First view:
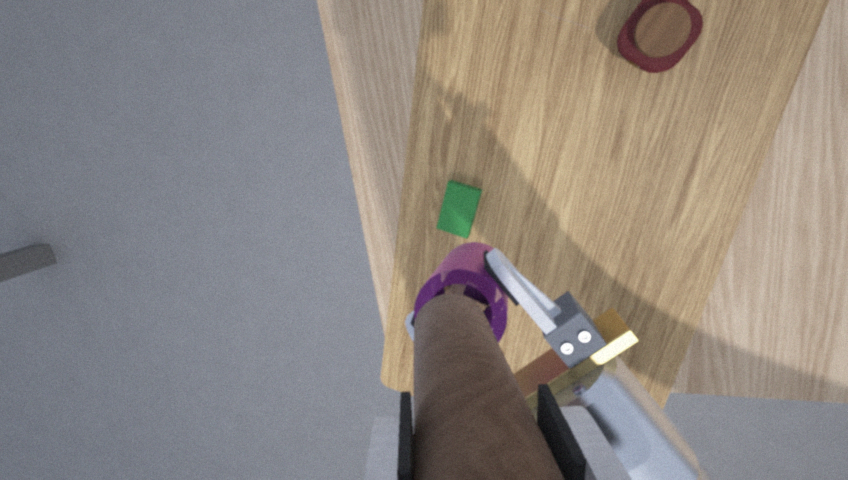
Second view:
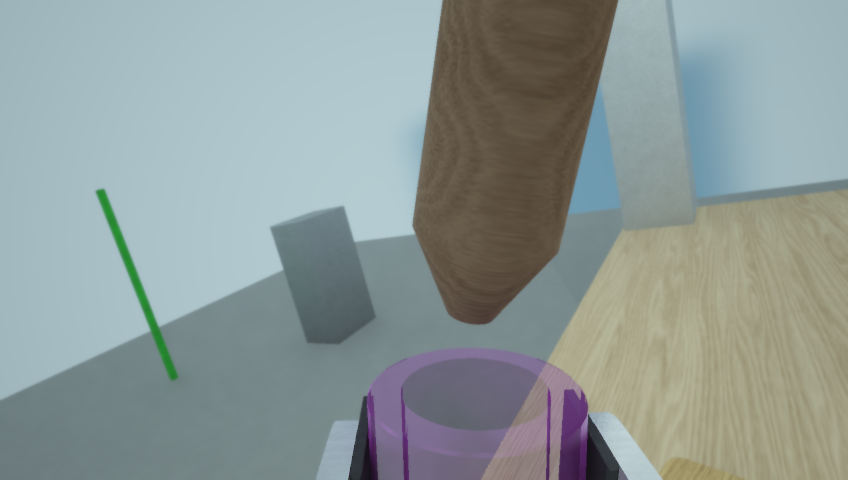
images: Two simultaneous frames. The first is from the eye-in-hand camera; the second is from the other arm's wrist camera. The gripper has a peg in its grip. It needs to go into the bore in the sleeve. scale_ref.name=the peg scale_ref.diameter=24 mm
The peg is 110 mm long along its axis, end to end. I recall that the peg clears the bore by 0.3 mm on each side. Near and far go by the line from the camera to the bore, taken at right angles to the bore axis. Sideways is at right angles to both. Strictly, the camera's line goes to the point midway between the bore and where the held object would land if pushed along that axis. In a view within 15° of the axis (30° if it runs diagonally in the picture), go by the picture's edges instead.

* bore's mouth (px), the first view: (459, 315)
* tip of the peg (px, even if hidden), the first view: (447, 315)
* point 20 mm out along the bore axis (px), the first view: (452, 333)
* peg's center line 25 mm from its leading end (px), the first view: (453, 341)
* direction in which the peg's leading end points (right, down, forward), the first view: [-0.02, -0.16, 0.99]
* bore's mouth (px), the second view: (474, 388)
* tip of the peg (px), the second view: (470, 313)
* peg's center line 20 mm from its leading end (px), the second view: (490, 200)
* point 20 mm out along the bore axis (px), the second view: (473, 271)
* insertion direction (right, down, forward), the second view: [0.03, 0.99, 0.16]
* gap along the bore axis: 11.6 mm
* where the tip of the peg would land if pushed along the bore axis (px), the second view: (470, 376)
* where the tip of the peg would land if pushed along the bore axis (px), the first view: (451, 306)
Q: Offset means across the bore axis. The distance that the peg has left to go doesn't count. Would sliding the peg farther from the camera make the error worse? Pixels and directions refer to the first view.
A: No
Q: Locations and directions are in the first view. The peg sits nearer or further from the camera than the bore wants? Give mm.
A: Nearer, 2.2 mm.
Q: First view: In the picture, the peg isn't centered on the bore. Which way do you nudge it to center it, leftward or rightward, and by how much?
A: Rightward, 4.1 mm
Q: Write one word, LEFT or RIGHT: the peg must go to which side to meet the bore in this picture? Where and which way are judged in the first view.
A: RIGHT
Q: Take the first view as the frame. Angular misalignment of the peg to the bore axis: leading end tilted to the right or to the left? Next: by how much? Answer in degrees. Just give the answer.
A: 11 degrees left
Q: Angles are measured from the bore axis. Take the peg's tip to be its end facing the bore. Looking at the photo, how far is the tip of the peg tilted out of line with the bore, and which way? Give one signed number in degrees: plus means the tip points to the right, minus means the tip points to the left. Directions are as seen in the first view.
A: -11°
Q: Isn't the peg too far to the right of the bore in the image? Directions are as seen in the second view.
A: No
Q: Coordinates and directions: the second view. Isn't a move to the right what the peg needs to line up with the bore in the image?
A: Yes
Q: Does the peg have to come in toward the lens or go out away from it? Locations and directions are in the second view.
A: in
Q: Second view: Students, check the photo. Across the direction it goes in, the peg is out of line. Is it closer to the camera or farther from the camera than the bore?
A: Farther
